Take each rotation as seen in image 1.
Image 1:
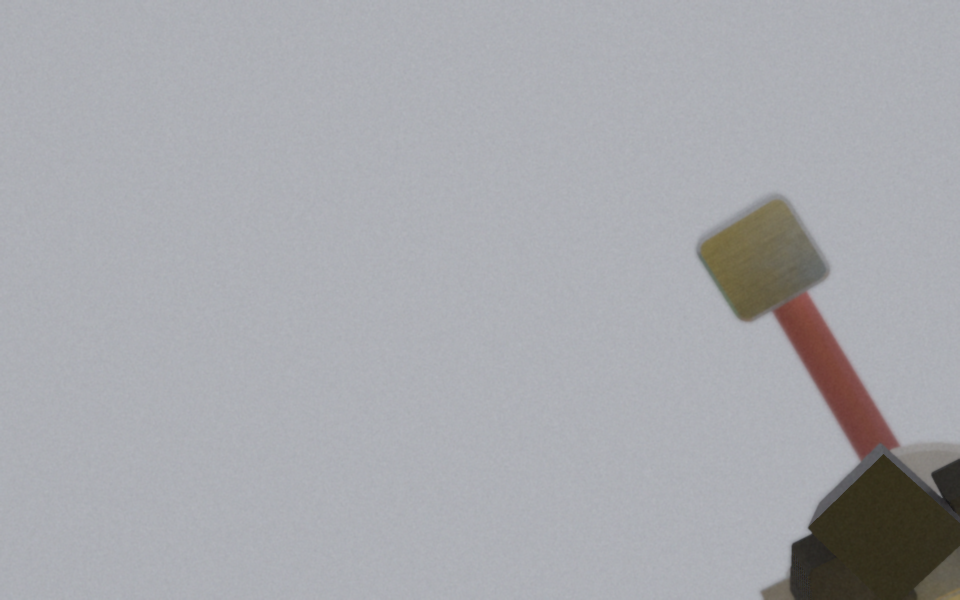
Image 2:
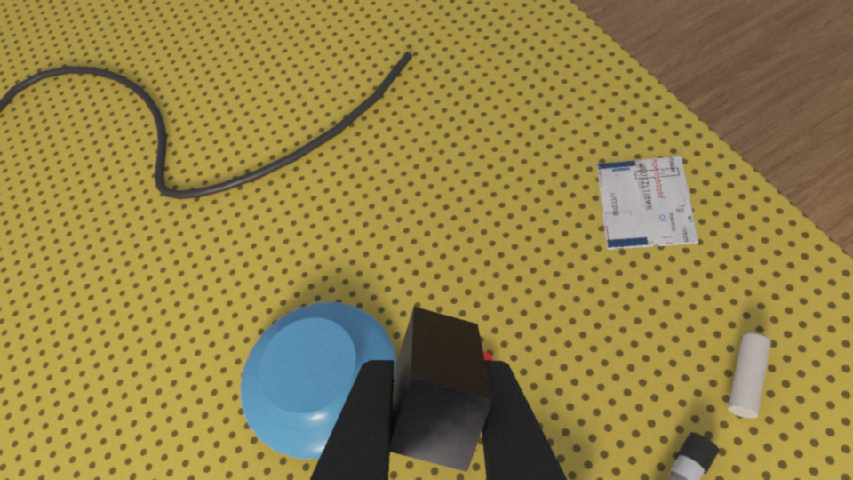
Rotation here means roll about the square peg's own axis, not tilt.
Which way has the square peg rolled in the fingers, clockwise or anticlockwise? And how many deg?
Anticlockwise, 16 deg
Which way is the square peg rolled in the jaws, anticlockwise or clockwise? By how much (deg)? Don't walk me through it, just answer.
Anticlockwise, 16 deg
